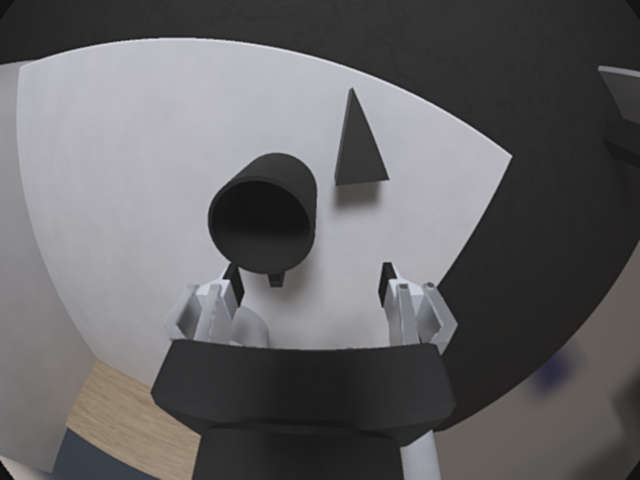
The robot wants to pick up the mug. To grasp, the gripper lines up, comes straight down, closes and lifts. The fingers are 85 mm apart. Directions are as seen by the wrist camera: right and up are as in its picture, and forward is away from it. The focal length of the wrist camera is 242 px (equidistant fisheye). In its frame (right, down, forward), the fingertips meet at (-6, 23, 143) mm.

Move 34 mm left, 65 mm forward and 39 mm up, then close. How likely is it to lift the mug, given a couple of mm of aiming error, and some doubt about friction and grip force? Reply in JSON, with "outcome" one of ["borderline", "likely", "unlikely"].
{"outcome": "unlikely"}
